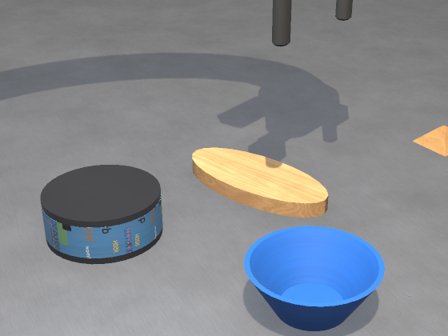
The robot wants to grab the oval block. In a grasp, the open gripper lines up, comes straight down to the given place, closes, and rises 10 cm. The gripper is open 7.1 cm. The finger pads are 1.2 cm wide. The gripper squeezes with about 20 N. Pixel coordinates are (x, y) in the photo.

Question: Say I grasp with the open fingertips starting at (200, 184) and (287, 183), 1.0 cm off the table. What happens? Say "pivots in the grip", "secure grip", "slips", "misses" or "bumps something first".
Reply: bumps something first
